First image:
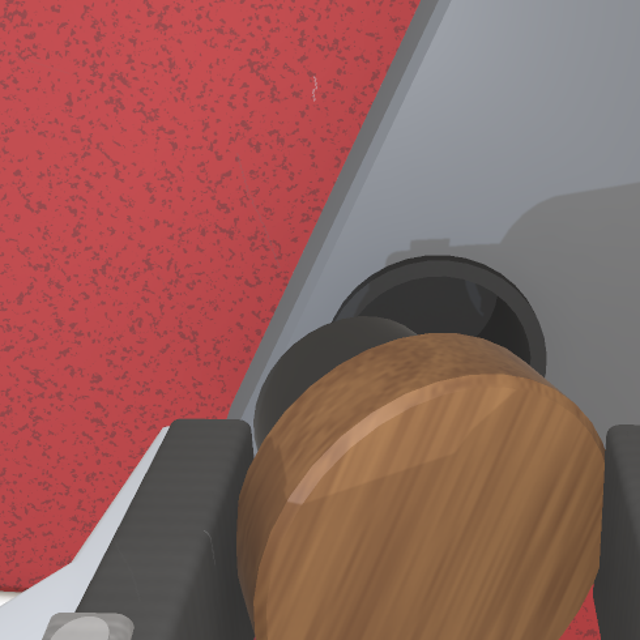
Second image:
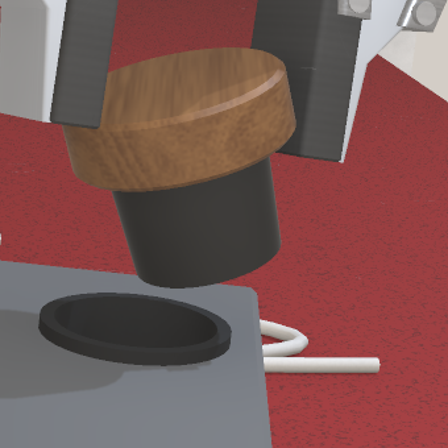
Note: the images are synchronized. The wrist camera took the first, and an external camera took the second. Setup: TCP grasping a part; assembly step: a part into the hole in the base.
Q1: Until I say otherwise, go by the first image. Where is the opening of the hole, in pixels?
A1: (436, 366)

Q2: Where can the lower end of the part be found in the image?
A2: (351, 408)

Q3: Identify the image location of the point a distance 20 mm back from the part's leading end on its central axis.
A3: (403, 486)

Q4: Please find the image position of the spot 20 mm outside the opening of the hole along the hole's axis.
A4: (448, 434)

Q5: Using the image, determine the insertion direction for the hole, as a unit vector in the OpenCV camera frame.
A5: [-0.08, -0.22, 0.97]

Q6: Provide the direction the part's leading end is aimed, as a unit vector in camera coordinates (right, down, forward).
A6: [-0.41, -0.21, 0.89]

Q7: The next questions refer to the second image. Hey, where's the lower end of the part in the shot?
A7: (208, 255)

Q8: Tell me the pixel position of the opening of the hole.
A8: (136, 321)

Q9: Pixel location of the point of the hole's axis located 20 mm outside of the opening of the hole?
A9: (147, 218)

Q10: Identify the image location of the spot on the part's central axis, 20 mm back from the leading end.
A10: (187, 157)

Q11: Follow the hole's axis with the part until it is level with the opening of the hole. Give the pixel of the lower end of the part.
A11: (200, 319)

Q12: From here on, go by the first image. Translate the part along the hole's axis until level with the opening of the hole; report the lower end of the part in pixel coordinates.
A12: (352, 366)

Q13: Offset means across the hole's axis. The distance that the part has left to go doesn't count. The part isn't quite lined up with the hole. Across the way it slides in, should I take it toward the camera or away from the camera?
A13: away

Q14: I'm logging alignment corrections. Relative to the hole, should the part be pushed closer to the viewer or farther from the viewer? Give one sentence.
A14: It should be pushed farther from the viewer.

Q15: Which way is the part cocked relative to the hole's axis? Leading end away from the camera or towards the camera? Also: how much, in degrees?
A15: 1° towards

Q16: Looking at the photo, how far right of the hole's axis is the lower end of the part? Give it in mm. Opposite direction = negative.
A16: -13

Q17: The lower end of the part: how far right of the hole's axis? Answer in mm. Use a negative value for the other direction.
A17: -13

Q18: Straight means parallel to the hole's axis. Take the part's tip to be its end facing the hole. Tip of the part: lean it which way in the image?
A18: Right

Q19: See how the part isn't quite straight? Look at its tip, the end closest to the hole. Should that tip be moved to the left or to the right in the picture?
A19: Right

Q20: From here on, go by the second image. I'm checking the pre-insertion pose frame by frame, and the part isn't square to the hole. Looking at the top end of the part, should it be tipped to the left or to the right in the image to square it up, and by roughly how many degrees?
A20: To the right, about 18°

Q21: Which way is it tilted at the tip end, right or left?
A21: right
